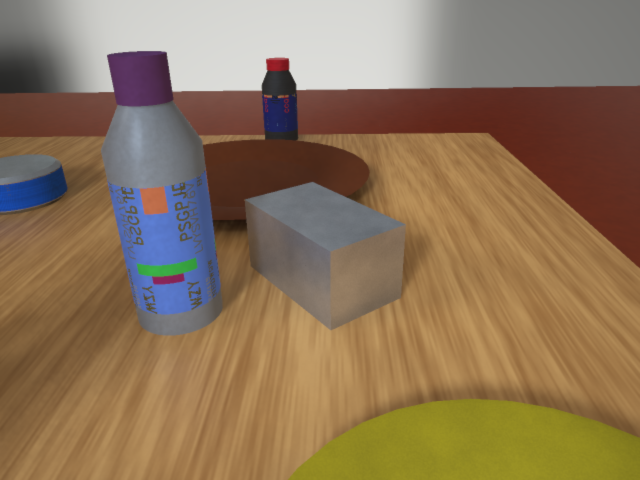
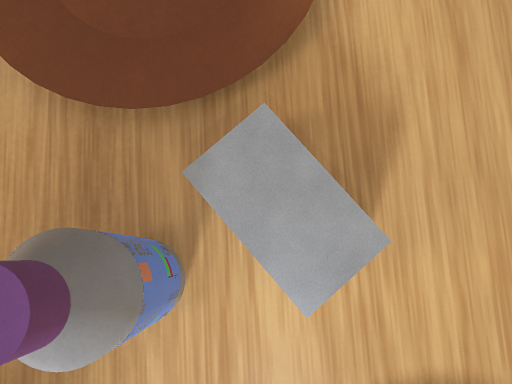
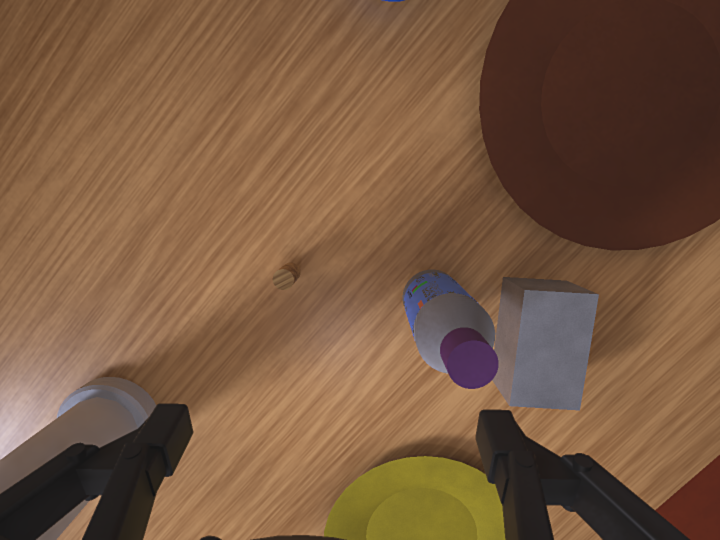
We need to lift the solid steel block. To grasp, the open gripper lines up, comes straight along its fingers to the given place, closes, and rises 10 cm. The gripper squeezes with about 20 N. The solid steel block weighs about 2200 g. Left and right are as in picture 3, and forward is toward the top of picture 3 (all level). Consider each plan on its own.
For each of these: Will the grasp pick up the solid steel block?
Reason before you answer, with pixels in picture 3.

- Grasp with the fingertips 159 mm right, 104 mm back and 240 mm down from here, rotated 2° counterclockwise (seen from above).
Open fingertips: (480, 388) and (578, 386)
Their height above the table: 7 mm
Way in: clear.
The fingers overlap it by 11 mm from their tips.
They meet a corner or a slope.
That's too steep for friction to hold.
Answer: No

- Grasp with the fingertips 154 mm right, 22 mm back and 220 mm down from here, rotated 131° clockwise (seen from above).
Open fingertips: (501, 344) and (578, 266)
Their height above the table: 27 mm
Way in: a finger hits the solid steel block at (507, 350).
Answer: No
